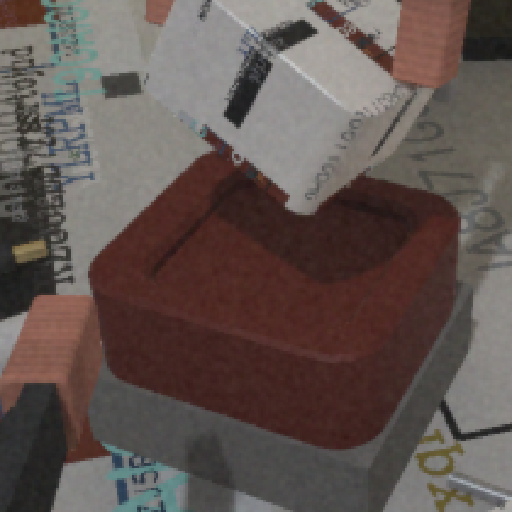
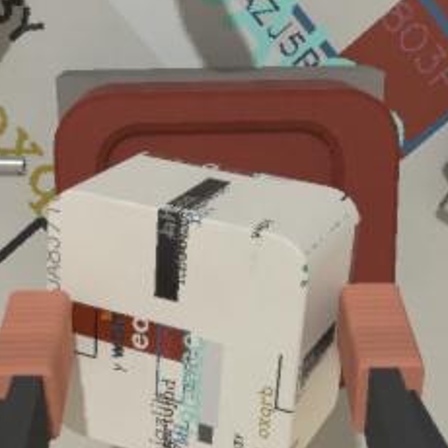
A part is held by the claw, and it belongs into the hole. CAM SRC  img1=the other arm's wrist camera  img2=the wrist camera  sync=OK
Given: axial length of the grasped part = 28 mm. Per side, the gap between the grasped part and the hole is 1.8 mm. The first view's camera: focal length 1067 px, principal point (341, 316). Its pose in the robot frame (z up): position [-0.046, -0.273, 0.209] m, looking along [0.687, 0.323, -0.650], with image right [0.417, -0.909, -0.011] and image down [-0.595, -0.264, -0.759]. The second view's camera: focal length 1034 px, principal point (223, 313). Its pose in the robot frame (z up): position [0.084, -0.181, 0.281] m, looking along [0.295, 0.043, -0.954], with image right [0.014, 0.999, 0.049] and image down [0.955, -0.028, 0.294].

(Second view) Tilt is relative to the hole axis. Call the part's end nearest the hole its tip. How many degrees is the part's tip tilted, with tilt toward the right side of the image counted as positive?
27°

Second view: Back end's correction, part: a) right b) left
a

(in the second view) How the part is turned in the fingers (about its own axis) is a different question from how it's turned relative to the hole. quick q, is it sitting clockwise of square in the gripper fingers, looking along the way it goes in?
yes

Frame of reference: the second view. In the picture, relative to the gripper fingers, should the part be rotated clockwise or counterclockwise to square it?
It should be rotated counterclockwise.

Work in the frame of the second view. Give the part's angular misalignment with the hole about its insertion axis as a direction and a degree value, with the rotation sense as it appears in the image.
clockwise 6 deg

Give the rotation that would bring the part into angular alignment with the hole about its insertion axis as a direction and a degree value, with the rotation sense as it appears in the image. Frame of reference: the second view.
anticlockwise 6 deg

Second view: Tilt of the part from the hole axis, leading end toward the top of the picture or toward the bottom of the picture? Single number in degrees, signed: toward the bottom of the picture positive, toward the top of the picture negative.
-6

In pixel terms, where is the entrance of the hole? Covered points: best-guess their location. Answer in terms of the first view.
(283, 242)

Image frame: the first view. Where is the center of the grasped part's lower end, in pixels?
(275, 114)

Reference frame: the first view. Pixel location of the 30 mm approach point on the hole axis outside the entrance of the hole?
(277, 135)

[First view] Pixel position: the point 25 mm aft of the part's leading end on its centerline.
(323, 25)

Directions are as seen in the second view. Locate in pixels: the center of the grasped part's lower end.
(231, 286)

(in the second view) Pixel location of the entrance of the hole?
(221, 244)

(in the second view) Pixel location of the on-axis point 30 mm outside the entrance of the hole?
(228, 279)

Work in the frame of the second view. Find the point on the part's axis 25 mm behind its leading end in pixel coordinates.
(173, 337)

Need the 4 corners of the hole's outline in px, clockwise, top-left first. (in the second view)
(102, 132), (336, 128), (332, 348), (112, 355)

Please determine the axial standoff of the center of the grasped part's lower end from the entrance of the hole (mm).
35.2 mm

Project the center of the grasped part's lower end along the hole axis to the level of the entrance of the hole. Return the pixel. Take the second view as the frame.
(222, 244)

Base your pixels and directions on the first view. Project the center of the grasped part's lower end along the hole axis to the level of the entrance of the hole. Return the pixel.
(282, 241)

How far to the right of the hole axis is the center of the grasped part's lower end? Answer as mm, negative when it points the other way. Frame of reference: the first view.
-0.2

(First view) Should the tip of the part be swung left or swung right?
It should be swung right.

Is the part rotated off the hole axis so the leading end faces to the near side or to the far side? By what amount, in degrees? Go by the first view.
Far side, 9°

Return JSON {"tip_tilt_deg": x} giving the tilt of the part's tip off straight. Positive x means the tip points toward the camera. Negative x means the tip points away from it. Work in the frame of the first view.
{"tip_tilt_deg": -9}
